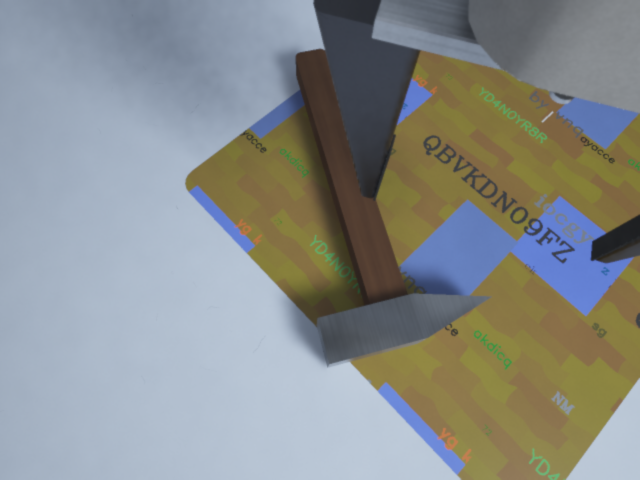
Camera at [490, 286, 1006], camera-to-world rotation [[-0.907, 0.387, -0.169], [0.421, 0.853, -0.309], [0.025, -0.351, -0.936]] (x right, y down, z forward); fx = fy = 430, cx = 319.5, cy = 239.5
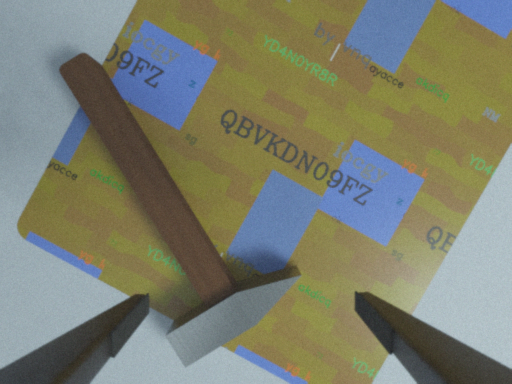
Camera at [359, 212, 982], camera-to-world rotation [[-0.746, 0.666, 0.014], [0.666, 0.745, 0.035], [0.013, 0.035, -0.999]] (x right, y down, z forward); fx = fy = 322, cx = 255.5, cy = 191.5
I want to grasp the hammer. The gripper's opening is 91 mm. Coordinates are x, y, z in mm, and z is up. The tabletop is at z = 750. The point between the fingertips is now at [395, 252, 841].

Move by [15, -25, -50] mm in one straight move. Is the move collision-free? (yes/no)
yes

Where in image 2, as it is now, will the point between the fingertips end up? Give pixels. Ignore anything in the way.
[206, 255]

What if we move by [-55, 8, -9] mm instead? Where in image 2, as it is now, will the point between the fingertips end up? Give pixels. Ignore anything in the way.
[351, 229]

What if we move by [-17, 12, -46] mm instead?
[287, 268]

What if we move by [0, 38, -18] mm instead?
[301, 343]

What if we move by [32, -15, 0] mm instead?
[175, 324]

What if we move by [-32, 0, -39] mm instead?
[294, 238]

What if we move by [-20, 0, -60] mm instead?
[275, 245]

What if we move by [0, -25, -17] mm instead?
[218, 251]

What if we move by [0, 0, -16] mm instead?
[252, 289]
